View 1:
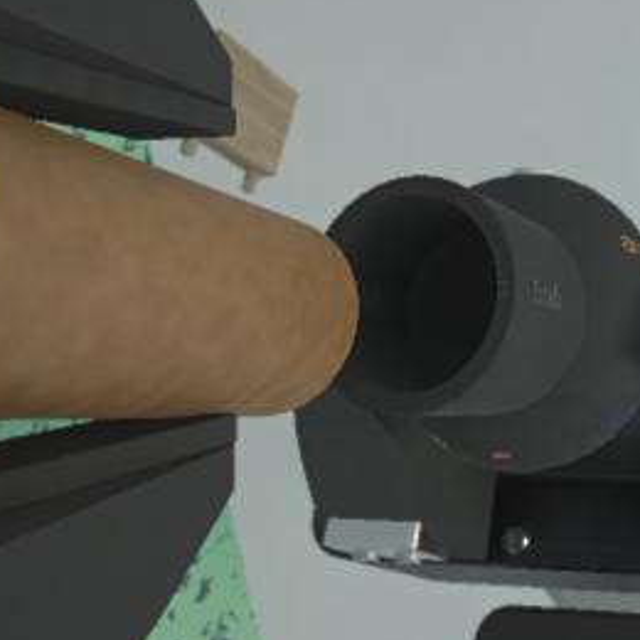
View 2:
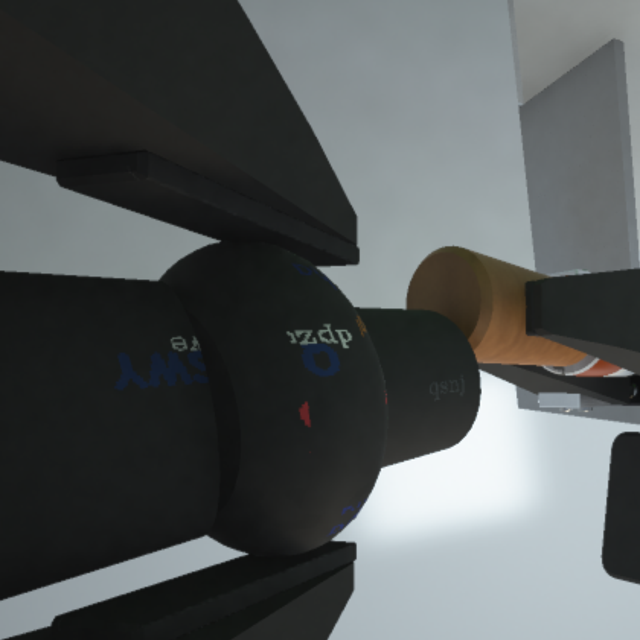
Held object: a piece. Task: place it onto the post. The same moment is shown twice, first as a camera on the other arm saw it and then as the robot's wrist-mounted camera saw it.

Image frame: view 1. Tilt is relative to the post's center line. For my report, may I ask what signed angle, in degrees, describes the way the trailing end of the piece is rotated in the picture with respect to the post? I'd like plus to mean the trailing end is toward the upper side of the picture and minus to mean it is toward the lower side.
+2°
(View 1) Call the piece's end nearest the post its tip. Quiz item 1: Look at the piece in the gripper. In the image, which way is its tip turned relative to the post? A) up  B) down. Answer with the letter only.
B
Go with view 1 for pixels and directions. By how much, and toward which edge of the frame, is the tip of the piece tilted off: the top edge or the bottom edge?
2° toward the bottom edge
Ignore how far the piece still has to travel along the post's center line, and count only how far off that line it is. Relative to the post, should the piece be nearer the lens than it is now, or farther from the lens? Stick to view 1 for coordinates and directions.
Farther
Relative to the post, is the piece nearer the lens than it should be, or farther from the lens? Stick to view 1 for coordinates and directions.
Nearer
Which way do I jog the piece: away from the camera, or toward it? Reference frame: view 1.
away
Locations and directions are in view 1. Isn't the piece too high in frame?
Yes
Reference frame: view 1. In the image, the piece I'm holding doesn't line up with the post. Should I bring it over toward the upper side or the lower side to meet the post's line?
lower
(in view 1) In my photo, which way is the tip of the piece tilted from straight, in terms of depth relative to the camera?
Away from the camera
